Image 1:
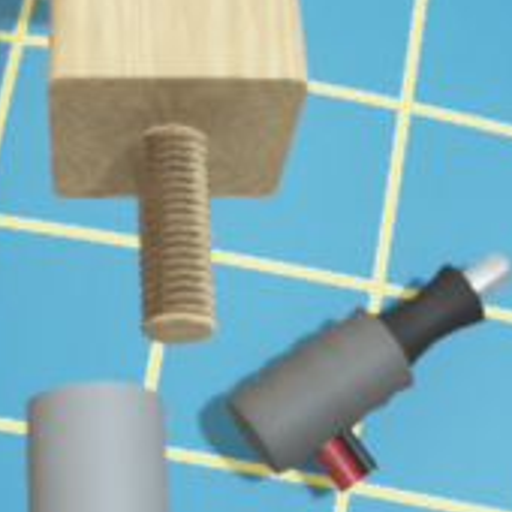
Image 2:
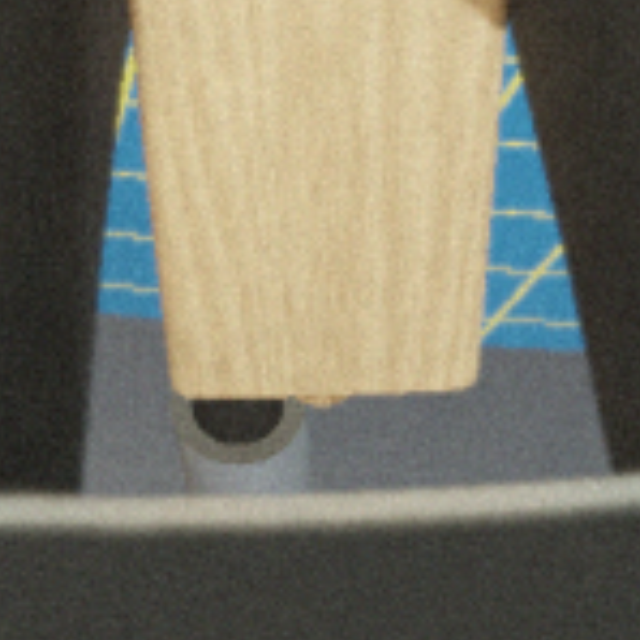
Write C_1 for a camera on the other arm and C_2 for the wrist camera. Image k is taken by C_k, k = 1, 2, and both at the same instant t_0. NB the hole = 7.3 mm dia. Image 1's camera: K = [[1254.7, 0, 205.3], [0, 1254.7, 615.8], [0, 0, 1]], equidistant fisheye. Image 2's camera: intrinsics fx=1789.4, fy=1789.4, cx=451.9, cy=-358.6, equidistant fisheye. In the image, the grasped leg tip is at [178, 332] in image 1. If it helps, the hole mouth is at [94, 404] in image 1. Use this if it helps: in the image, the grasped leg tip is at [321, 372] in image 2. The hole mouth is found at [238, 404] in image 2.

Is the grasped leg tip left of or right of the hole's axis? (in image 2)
right
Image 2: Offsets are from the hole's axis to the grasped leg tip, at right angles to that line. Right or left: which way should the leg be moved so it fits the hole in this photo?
left
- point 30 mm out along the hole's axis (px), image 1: [86, 72]
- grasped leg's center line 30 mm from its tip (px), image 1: [166, 17]
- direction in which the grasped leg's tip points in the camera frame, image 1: [0.04, 0.99, -0.15]
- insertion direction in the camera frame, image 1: [0.05, 0.99, -0.15]
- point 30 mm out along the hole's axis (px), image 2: [211, 209]
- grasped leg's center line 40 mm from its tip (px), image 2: [315, 69]
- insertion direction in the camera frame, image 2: [-0.04, 0.76, 0.65]
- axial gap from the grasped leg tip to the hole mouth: 0.0057 m
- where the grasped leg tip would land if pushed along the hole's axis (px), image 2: [322, 403]
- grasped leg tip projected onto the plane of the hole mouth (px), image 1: [181, 401]
